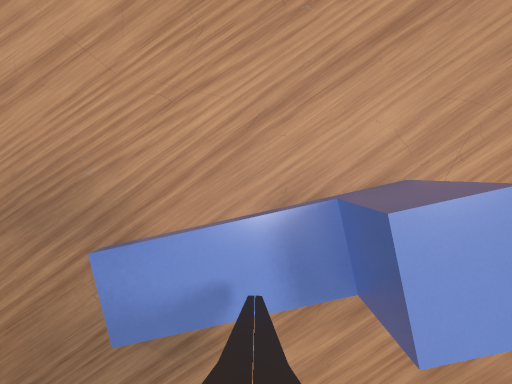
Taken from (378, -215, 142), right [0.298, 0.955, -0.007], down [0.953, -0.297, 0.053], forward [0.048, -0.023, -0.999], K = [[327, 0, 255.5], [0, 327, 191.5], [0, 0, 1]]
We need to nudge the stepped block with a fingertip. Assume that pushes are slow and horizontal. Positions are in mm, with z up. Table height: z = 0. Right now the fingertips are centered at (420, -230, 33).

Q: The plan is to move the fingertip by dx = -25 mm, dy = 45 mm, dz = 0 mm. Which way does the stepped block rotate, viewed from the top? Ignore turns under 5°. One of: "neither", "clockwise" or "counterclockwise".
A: clockwise
